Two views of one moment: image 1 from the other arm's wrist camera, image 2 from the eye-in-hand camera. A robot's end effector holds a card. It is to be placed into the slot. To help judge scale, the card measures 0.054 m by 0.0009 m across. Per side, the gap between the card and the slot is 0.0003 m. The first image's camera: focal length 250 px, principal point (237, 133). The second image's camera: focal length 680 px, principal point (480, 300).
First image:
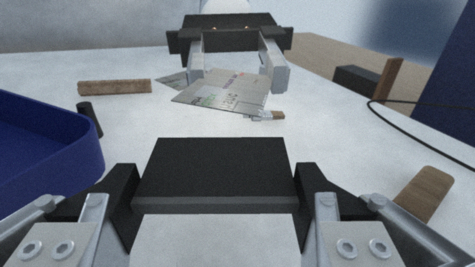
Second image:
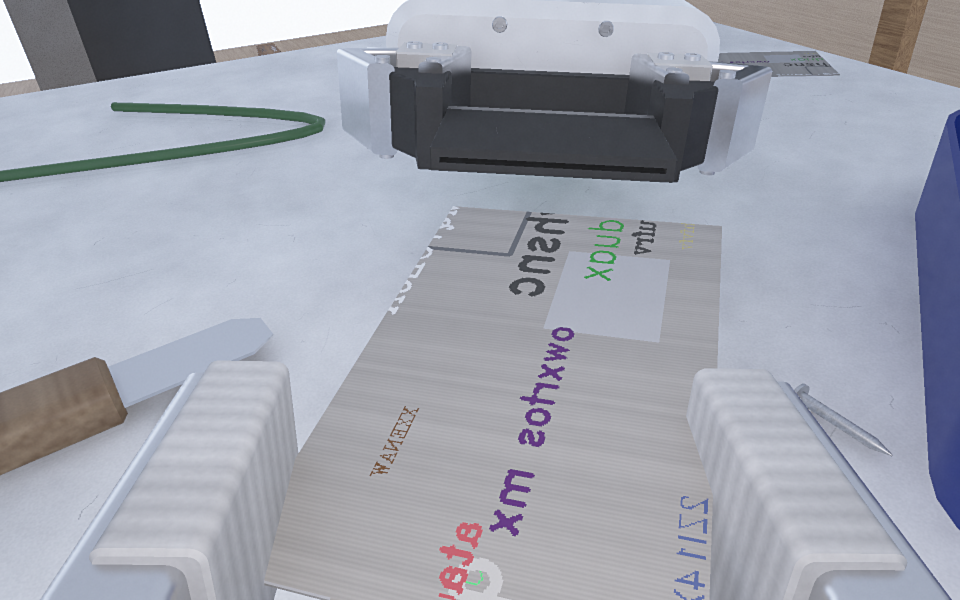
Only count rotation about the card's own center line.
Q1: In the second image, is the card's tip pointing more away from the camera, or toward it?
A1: away
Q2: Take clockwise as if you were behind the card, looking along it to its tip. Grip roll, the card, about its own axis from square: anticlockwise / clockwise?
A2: anticlockwise
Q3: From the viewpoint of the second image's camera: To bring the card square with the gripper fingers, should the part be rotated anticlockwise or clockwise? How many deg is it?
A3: 7° clockwise
